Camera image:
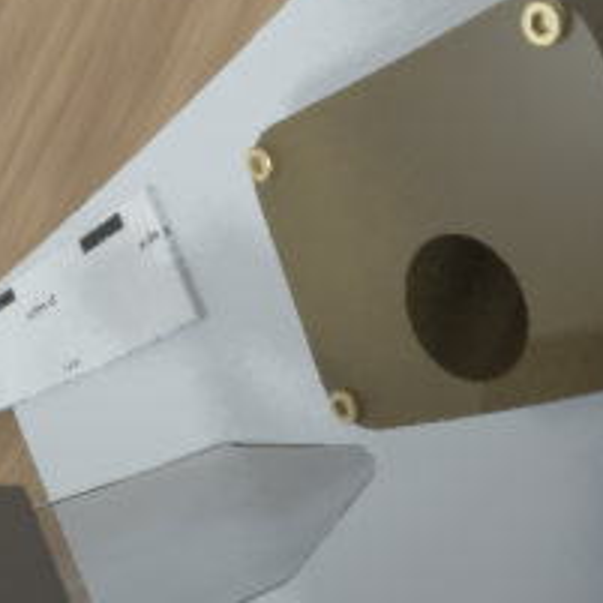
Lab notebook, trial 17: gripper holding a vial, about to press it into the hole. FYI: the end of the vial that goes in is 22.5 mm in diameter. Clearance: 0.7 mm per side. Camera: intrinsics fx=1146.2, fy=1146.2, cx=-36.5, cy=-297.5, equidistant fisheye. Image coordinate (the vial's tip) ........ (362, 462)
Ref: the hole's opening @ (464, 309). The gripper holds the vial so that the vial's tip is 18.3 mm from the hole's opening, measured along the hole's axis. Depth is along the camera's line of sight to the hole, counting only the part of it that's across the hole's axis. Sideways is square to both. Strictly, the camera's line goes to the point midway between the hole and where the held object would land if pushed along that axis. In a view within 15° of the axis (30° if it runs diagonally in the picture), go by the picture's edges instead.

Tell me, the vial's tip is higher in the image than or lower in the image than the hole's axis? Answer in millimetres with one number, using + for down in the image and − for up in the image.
12.9
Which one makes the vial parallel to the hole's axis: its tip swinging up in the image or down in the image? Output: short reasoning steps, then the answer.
Tip at (362, 462)
30 mm back along its center line: (185, 541)
If it were straight, that would be at (191, 549)
The difference has a component of 9.7 px up in the image
At about 7.23 px/mm, that's 9.7 / 7.23 = 1.3 mm
Its tail end leans asin(1.3 / 30) = 2° that way, so its tip points down in the image
So: Up
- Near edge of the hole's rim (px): (515, 275)
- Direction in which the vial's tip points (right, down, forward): [0.91, -0.01, 0.41]
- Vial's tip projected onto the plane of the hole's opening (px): (448, 412)
